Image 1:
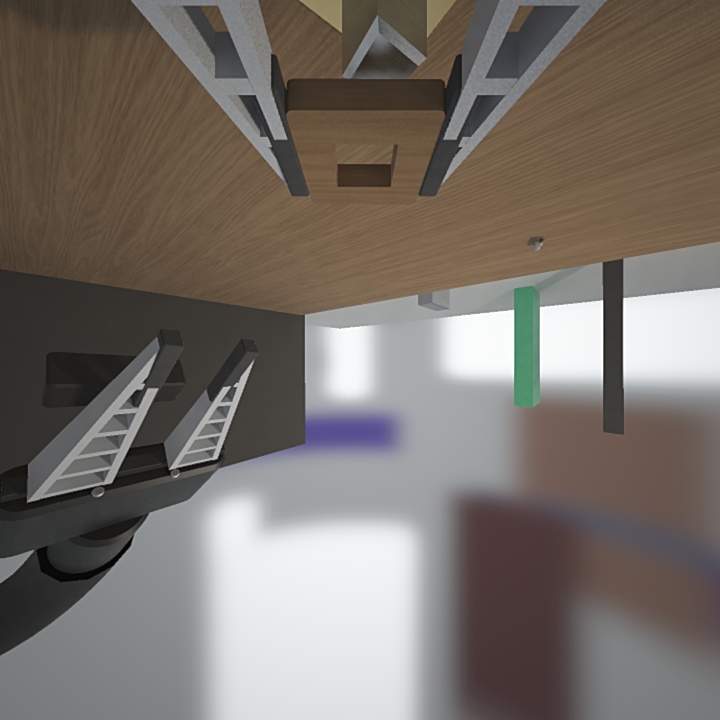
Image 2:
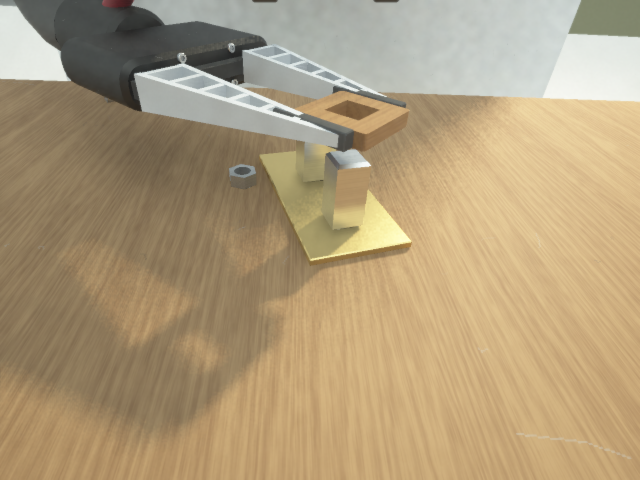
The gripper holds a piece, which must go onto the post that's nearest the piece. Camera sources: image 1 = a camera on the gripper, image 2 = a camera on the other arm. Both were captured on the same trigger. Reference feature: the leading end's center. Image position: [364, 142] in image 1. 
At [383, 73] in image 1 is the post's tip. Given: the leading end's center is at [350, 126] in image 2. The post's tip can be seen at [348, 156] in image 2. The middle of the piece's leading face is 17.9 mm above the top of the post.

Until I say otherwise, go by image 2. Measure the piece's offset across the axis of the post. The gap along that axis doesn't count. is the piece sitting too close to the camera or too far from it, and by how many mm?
too close to the camera, 6.2 mm
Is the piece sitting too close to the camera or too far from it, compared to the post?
Too close
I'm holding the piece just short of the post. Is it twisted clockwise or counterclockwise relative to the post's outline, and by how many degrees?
Counterclockwise, 34 degrees.
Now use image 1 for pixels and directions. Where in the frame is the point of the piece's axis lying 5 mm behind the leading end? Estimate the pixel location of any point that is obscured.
[364, 159]
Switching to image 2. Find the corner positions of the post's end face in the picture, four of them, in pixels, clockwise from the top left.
[329, 151], [355, 149], [367, 161], [340, 164]
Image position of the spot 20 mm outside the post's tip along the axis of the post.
[352, 117]
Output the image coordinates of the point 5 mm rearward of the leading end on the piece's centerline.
[352, 115]
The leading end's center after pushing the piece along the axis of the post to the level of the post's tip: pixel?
[347, 162]
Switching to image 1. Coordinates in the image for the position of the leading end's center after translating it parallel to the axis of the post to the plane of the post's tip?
[364, 83]
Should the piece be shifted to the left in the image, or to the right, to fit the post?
It should be shifted to the right.
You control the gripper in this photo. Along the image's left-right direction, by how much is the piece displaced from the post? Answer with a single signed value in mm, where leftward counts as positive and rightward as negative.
+5.6 mm
